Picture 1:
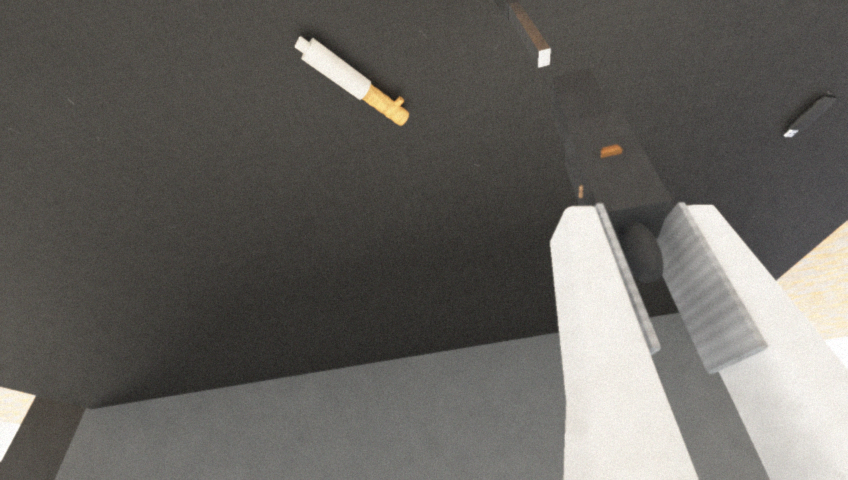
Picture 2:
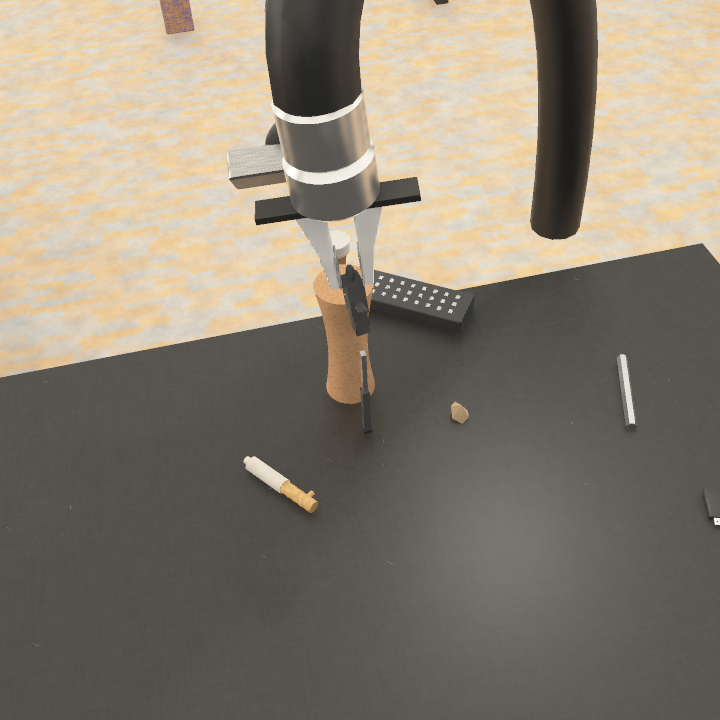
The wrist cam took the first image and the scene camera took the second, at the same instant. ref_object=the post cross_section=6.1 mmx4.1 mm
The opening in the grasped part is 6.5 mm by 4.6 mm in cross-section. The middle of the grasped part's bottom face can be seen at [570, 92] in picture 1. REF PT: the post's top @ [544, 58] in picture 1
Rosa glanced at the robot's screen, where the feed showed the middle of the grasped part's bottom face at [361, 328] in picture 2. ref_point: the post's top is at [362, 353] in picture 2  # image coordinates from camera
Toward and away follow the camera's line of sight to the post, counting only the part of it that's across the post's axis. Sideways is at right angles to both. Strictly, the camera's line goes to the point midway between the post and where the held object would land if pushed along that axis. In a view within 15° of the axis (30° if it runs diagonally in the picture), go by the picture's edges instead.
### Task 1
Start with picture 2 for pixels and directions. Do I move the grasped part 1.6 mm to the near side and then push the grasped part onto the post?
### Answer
No. Swing the grasped part's rear end 5 degrees right, pivoting on its leading end. Twist it 5 degrees clockwise, as seen from its rear end. Then make that move, and guide it straight on.
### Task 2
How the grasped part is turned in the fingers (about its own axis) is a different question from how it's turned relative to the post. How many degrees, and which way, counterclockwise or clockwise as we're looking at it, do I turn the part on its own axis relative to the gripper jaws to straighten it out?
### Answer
17 degrees clockwise
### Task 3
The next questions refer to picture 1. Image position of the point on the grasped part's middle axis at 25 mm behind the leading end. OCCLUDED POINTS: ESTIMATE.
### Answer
[592, 143]
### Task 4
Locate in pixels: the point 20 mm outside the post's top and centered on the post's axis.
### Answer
[562, 86]
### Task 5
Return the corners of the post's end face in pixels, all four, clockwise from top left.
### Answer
[538, 51], [550, 48], [549, 64], [538, 67]
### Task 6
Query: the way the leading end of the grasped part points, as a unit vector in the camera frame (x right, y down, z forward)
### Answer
[-0.01, -0.81, 0.59]
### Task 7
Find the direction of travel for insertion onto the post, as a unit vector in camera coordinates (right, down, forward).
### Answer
[-0.10, -0.78, 0.61]
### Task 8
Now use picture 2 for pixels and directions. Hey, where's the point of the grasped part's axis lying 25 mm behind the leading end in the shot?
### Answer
[357, 306]
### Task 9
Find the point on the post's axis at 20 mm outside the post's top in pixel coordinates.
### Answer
[361, 335]
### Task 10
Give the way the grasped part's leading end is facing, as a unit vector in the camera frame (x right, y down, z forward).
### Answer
[0.13, 0.66, 0.73]
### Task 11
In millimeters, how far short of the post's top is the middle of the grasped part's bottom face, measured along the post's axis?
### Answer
26.3 mm
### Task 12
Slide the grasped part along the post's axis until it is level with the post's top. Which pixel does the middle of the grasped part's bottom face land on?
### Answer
[362, 351]
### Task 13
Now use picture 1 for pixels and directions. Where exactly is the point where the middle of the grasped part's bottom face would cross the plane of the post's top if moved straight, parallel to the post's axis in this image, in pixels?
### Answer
[544, 53]
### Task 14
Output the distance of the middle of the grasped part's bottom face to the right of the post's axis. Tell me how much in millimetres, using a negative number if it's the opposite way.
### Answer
0.8
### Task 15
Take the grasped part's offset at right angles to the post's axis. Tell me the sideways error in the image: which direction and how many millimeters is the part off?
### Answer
Right, 0.8 mm
